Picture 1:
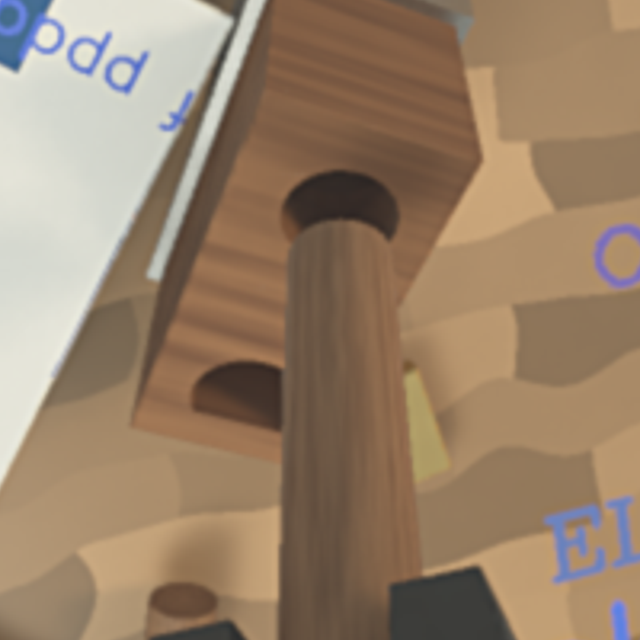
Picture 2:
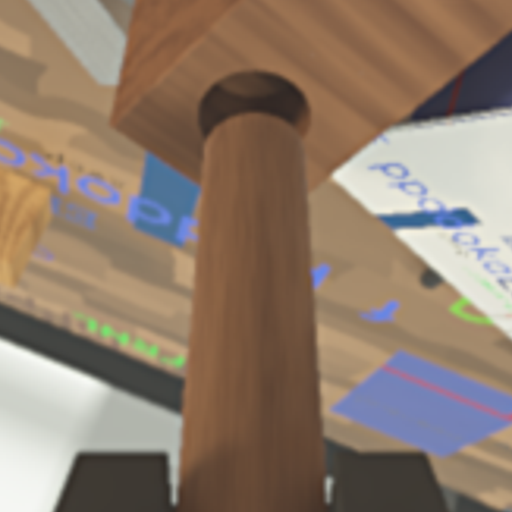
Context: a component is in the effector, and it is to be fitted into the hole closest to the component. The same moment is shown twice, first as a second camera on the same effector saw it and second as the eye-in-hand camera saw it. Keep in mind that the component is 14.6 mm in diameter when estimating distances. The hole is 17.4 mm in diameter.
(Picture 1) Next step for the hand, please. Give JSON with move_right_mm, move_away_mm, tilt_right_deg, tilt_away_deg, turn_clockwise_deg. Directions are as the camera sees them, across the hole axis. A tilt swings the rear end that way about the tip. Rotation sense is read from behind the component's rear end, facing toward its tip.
{"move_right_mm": 0.0, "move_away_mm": -0.1, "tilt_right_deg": -1, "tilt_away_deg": -2, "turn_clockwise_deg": 0}
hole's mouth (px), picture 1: (339, 218)
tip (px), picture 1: (340, 260)
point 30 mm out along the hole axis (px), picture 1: (341, 371)
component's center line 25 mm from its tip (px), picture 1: (344, 403)
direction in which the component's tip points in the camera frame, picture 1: [-0.03, -0.62, 0.78]
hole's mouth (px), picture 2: (254, 117)
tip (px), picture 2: (254, 155)
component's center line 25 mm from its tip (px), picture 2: (253, 278)
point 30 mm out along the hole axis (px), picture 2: (254, 259)
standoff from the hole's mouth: 9 mm
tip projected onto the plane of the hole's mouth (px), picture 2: (254, 116)
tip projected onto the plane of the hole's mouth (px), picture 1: (339, 219)
